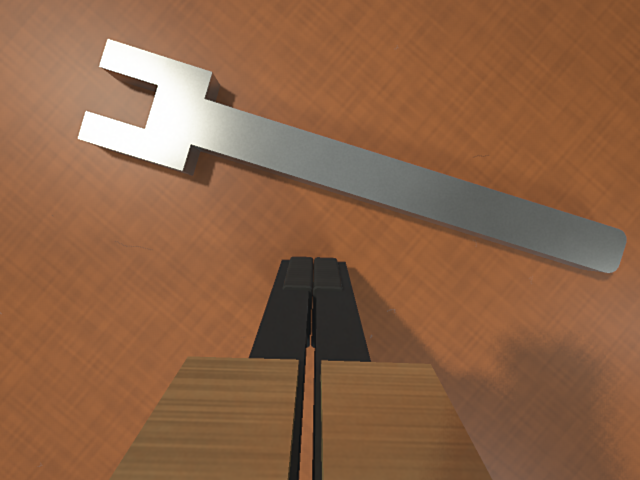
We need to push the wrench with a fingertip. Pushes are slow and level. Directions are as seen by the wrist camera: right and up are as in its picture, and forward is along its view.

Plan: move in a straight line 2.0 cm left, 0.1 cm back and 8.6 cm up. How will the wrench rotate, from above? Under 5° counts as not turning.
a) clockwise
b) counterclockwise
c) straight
a
